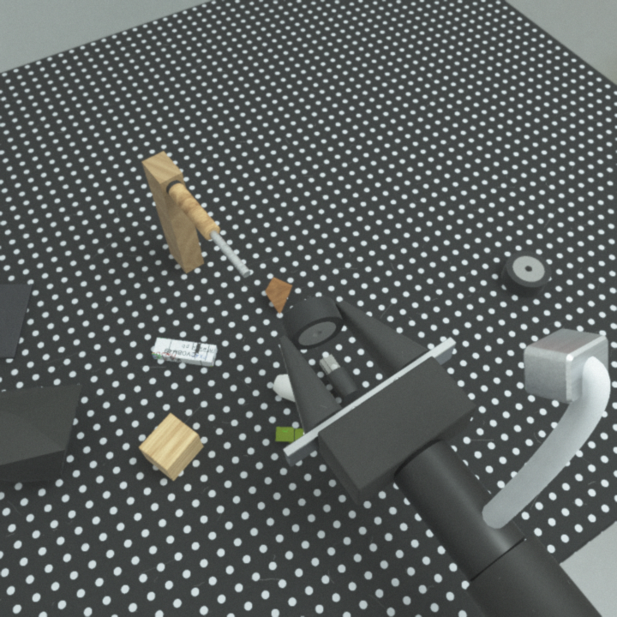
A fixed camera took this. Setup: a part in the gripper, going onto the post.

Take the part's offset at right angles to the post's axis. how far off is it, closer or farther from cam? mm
farther, 14.6 mm

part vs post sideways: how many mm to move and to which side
14.7 mm, left

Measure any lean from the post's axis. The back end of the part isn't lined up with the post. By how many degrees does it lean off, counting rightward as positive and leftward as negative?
-14°

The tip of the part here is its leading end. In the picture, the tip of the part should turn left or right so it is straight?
left
